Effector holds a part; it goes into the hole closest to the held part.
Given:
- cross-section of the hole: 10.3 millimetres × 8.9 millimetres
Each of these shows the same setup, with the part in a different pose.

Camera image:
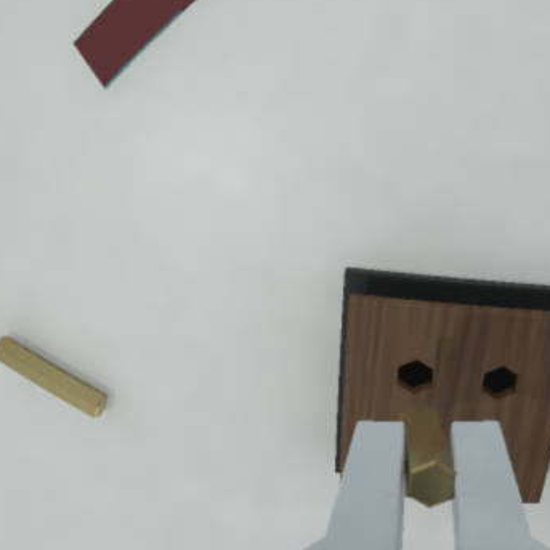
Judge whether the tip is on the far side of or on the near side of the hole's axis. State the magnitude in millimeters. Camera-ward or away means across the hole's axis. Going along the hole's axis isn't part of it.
6.2 mm to the far side
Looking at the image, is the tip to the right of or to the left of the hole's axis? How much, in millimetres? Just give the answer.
0.9 mm right
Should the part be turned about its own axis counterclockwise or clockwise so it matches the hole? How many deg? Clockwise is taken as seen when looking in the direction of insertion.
2 degrees counterclockwise
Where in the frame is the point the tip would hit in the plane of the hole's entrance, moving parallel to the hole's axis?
[418, 397]
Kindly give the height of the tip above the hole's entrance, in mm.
10.8

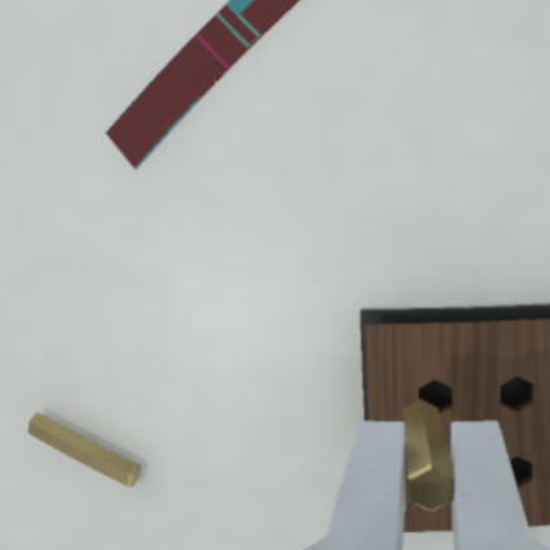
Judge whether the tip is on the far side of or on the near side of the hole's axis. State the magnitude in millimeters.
0.7 mm to the far side
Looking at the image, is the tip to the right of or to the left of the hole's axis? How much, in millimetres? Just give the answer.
3.6 mm left
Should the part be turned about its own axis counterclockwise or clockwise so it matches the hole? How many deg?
1 degree counterclockwise
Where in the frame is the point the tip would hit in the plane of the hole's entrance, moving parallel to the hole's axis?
[421, 399]
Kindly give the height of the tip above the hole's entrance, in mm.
14.8

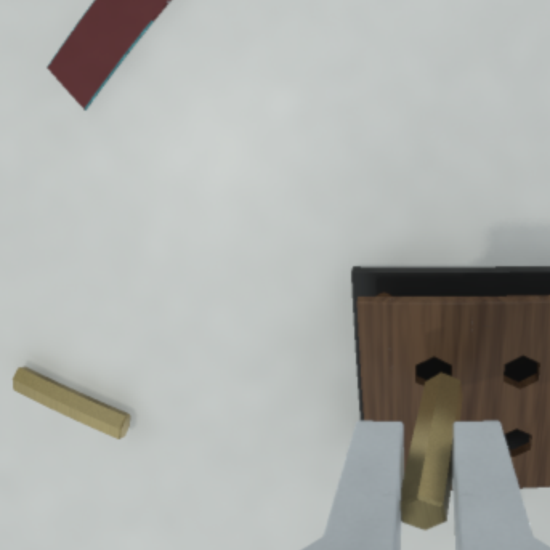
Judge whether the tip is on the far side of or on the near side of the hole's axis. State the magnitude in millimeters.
0.1 mm to the near side
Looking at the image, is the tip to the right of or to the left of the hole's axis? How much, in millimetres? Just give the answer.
2.4 mm right
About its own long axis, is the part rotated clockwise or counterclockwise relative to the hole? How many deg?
8 degrees counterclockwise
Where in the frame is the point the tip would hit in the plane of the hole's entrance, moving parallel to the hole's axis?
[443, 373]
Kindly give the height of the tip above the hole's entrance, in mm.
6.4
